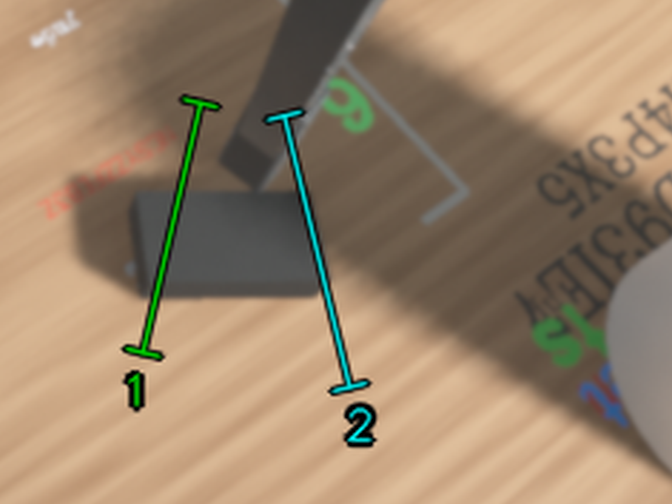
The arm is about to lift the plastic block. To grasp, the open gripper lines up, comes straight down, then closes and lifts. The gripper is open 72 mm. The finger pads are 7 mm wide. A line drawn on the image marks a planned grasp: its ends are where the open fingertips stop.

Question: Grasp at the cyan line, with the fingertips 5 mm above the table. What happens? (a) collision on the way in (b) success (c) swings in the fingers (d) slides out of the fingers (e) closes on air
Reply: b
